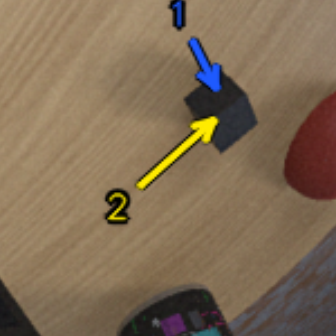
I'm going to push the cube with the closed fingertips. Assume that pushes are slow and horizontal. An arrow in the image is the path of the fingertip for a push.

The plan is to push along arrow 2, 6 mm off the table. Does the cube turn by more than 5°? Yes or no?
Yes
